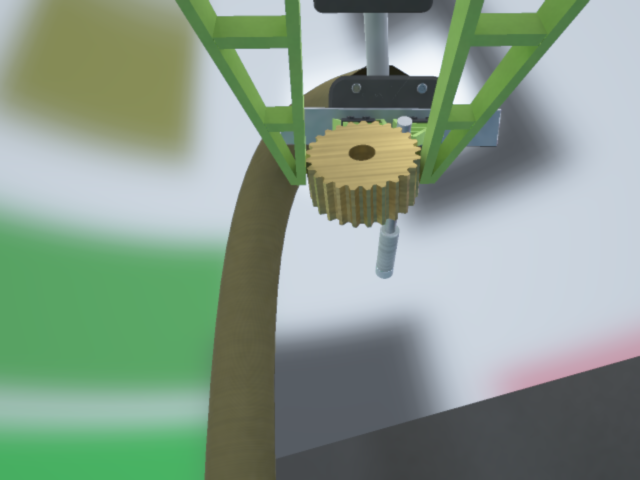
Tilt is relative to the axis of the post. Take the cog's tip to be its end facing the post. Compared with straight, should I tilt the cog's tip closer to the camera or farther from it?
Farther from the camera.

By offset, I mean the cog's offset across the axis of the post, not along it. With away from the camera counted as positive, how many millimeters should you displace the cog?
67.1 mm

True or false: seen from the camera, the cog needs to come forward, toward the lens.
False

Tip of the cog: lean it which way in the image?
Left

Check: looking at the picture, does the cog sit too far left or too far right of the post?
Too far left

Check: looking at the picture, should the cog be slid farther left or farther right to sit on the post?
Farther right

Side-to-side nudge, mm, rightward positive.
9.1 mm
